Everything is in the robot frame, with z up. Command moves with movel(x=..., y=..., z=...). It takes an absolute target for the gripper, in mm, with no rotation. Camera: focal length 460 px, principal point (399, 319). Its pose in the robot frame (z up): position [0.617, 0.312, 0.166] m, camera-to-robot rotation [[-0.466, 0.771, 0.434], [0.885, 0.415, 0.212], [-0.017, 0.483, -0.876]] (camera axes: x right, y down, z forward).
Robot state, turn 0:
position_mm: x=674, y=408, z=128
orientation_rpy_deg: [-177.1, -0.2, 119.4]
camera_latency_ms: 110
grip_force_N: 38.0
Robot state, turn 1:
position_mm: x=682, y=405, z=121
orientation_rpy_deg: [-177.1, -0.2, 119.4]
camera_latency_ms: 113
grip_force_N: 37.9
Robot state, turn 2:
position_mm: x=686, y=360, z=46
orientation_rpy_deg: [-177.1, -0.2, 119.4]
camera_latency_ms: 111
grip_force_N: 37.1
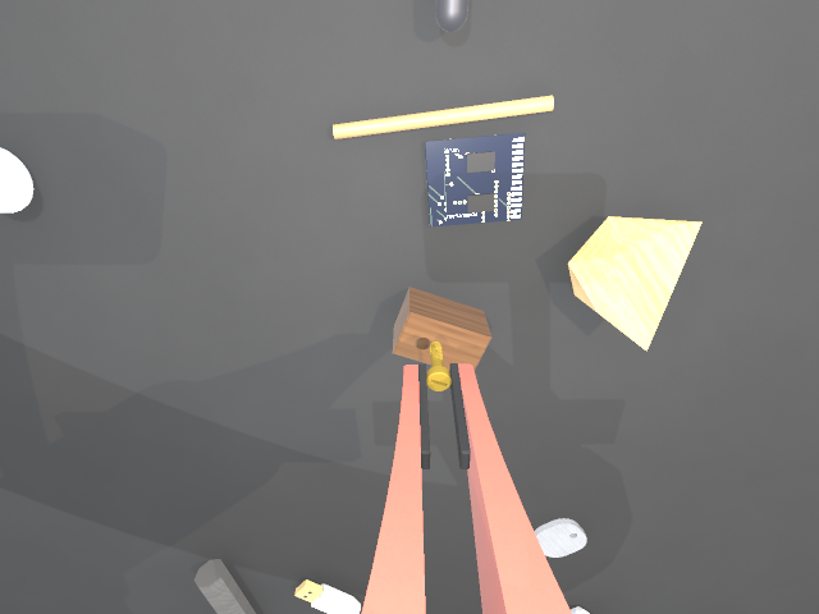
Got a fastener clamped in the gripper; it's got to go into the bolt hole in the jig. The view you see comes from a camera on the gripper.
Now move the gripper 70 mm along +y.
movel(x=686, y=430, z=46)
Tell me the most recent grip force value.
37.1 N
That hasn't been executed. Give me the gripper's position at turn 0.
x=674, y=408, z=128
